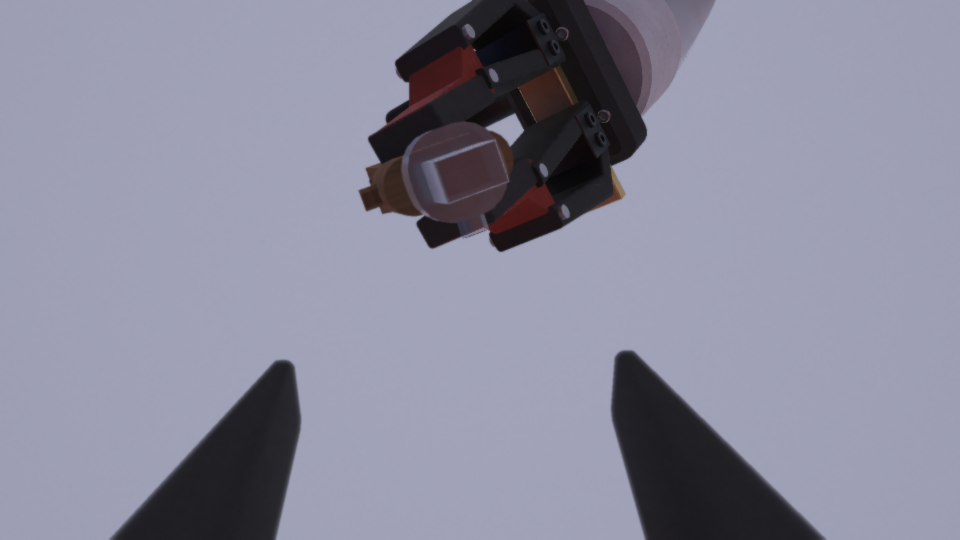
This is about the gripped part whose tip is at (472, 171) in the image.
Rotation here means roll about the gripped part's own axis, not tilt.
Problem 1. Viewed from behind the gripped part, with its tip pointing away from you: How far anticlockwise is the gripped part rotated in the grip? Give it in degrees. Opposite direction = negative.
10
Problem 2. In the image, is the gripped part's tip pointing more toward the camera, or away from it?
toward
